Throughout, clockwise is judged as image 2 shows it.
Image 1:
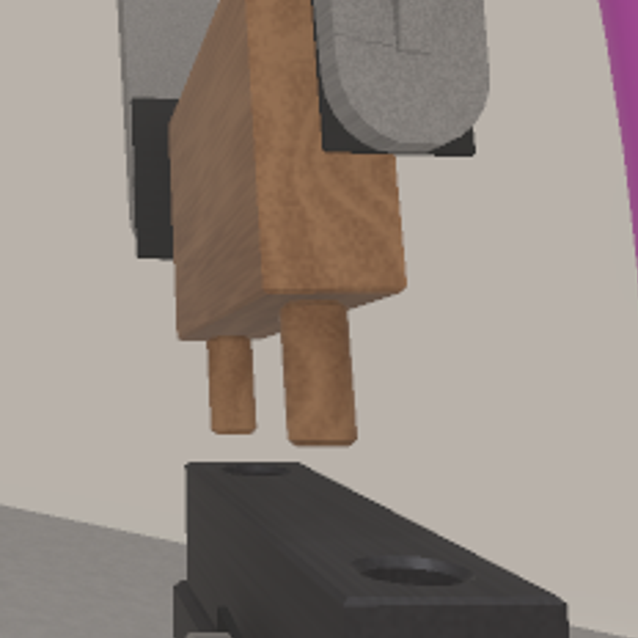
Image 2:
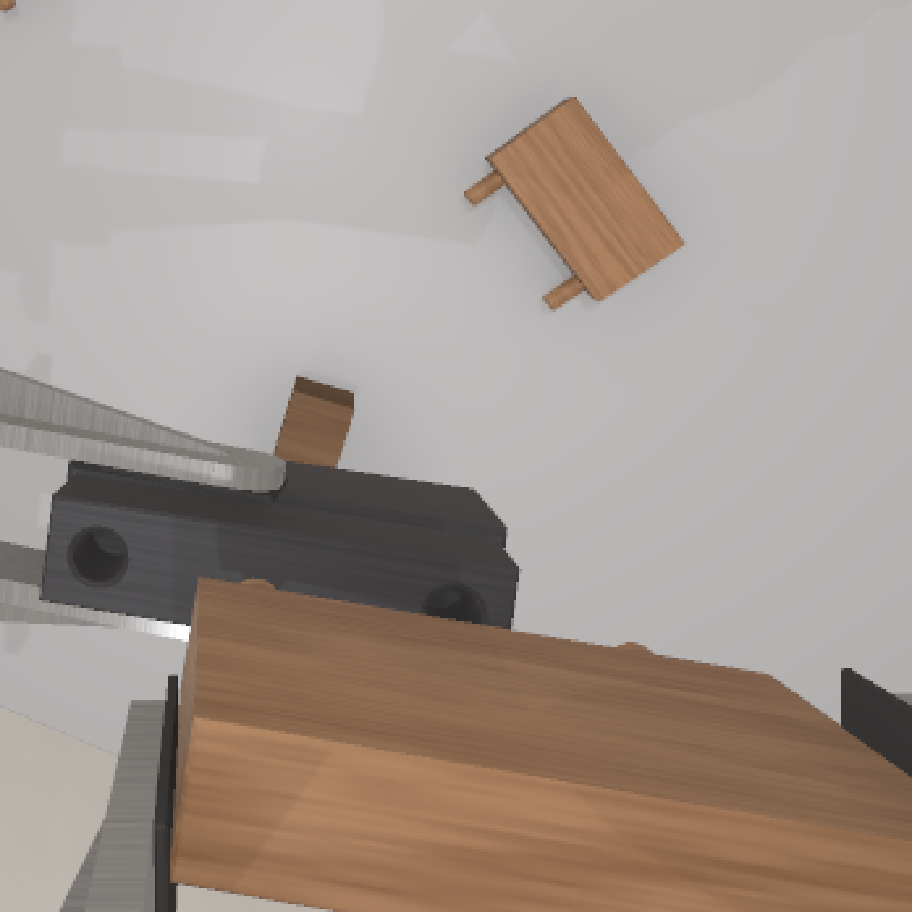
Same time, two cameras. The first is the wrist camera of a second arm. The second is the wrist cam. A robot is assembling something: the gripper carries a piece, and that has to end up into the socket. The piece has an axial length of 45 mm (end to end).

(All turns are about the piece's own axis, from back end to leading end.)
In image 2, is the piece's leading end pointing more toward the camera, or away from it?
Away

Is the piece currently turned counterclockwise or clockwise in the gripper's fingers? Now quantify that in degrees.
10° clockwise

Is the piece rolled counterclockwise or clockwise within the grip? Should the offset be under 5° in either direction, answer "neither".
Clockwise
